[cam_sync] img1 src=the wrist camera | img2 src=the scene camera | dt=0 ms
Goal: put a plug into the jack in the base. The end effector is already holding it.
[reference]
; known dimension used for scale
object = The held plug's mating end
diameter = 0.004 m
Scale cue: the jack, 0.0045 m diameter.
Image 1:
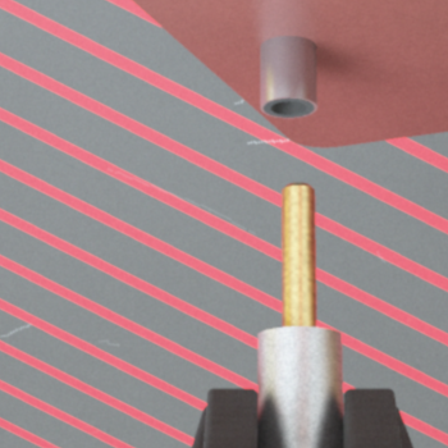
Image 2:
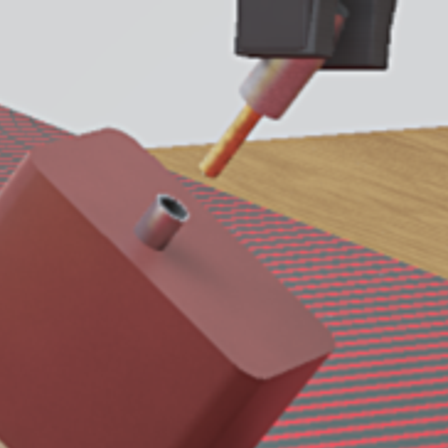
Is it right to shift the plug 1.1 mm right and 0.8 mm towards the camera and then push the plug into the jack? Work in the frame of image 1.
Not yet. That move goes the wrong way. Shift the plug 1.1 mm left and 0.8 mm towards the camera. Then push it straight in.
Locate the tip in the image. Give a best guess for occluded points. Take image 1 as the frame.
(298, 185)
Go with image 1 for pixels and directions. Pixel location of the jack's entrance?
(288, 107)
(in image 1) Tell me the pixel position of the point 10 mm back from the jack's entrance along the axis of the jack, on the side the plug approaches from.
(289, 186)
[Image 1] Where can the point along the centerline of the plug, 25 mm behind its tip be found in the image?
(300, 396)
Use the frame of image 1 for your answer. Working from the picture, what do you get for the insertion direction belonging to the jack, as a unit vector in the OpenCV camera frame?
[0.01, -0.94, 0.33]
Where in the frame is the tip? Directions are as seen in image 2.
(207, 173)
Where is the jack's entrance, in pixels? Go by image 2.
(172, 207)
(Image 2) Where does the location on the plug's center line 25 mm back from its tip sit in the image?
(281, 74)
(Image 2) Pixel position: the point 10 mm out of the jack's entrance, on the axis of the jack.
(201, 168)
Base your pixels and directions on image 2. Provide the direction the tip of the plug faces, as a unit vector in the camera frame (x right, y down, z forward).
[-0.60, 0.67, 0.44]
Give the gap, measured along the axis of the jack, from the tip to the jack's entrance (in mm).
9.7 mm
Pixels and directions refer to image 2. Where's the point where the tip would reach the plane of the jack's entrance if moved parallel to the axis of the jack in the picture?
(178, 210)
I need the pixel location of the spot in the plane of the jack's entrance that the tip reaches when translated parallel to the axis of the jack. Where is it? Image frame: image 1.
(297, 110)
